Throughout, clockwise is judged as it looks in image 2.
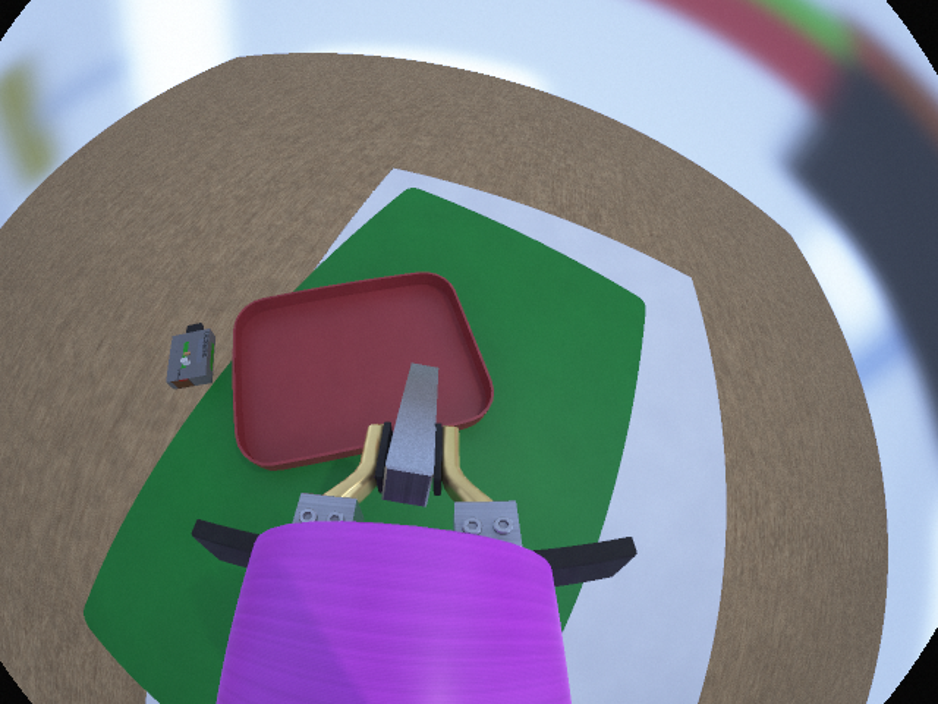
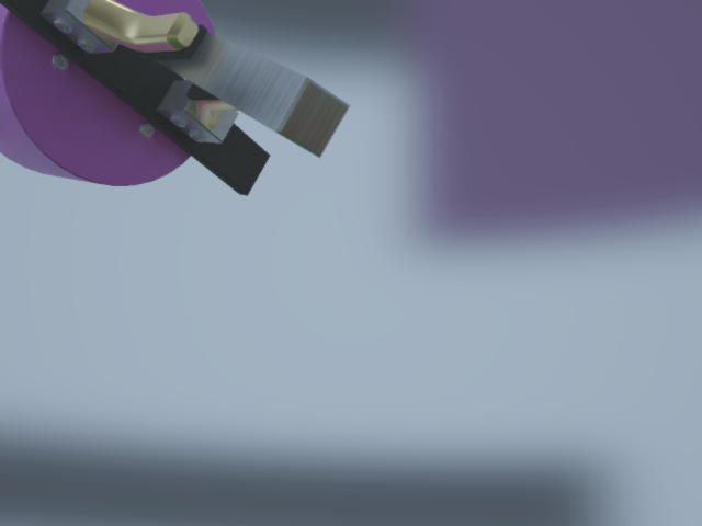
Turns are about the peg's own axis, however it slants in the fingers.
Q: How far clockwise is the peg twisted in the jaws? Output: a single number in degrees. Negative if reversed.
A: -10.6
